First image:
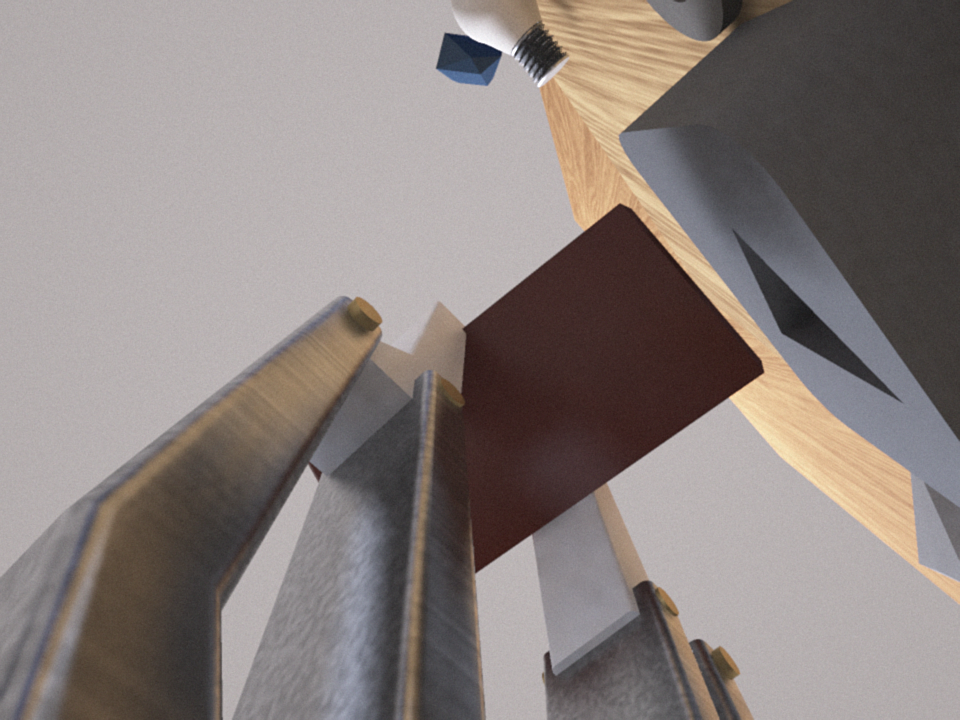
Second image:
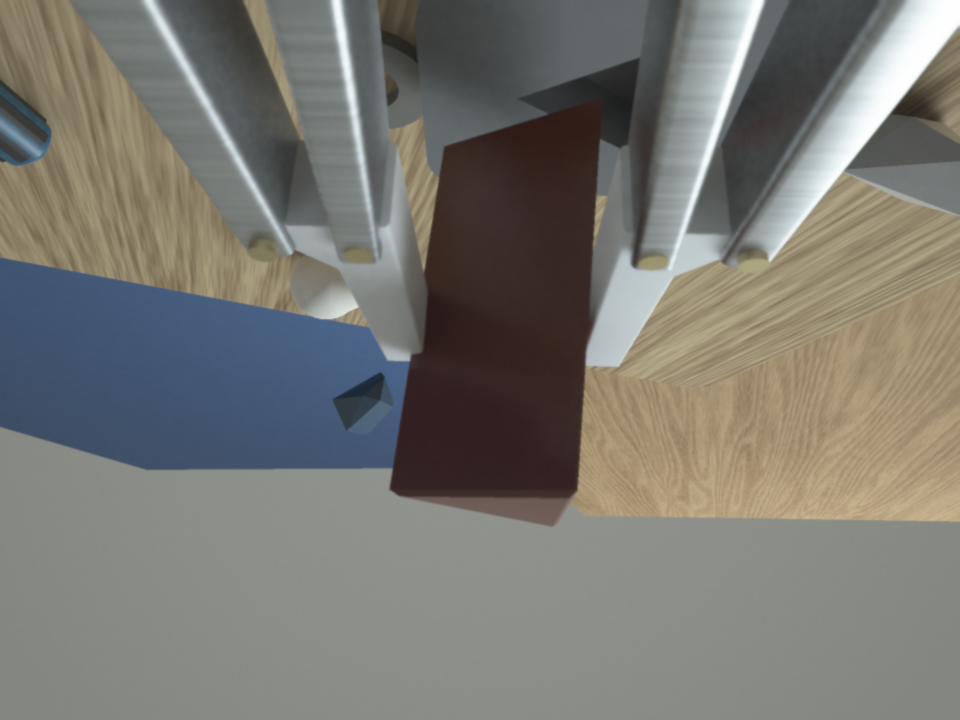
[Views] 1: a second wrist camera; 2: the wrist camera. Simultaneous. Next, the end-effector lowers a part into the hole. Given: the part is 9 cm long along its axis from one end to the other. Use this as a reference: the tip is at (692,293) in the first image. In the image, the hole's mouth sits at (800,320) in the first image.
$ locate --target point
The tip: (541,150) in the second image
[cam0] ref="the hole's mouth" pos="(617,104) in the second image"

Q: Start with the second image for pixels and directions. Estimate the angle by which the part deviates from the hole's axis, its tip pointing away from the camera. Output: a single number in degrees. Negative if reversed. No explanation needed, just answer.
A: 0
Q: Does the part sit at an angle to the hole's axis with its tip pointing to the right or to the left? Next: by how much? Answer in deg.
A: 3° right
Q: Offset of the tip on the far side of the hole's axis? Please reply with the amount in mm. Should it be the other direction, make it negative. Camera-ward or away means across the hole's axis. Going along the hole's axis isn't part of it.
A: 0.5
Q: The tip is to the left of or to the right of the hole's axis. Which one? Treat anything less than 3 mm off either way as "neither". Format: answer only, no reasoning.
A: Left
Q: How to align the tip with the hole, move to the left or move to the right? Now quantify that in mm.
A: 18.9 mm right
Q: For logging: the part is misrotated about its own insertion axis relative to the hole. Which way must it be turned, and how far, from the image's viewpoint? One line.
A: clockwise 2 degrees
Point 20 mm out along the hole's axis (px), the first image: (721,381)
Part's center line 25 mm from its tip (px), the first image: (595,365)
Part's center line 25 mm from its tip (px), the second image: (533,236)
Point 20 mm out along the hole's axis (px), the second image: (618,170)
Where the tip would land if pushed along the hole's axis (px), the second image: (543,108)
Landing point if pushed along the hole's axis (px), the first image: (744,251)
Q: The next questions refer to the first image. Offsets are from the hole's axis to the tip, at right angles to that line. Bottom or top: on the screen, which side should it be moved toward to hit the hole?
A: bottom
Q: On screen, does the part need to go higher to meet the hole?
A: No
